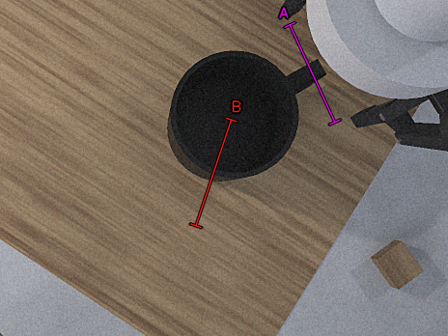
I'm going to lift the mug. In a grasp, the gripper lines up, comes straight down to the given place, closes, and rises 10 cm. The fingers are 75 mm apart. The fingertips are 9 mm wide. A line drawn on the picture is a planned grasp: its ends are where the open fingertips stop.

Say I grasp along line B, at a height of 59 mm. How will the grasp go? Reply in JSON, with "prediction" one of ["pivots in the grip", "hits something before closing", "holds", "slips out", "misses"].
{"prediction": "holds"}
